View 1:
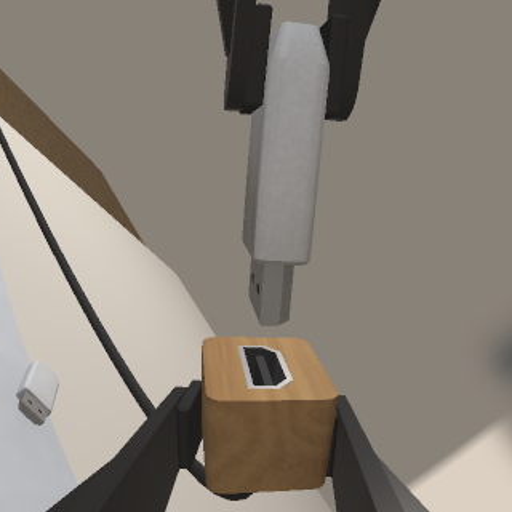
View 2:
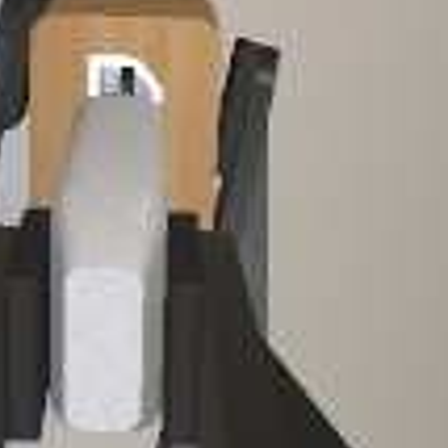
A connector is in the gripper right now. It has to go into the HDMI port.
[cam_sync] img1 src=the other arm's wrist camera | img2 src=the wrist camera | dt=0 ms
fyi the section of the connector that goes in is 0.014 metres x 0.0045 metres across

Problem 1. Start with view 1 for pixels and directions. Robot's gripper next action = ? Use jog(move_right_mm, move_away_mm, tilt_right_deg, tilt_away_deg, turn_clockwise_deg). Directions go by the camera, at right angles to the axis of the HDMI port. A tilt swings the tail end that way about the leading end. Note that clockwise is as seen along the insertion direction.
jog(0.0, 0.0, 0, 0, 0)

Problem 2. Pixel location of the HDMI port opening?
[264, 365]

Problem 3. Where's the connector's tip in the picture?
[268, 310]

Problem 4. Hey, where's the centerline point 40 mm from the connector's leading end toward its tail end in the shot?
[292, 43]

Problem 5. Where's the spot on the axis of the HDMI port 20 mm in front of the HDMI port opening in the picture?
[273, 239]

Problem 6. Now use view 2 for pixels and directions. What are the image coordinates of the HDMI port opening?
[124, 137]

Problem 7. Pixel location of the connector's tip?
[121, 163]

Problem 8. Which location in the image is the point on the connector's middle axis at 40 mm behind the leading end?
[103, 342]

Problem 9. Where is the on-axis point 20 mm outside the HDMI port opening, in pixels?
[117, 200]

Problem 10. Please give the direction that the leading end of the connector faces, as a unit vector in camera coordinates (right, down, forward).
[-0.04, -0.31, 0.95]

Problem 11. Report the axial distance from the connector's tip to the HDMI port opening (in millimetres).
9 mm

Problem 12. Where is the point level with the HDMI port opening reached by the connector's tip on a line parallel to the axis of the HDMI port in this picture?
[124, 137]

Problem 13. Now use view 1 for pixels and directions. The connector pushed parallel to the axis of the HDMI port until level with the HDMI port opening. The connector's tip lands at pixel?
[264, 365]

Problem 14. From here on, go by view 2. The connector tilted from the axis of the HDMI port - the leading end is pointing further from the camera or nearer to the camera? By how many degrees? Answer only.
0°
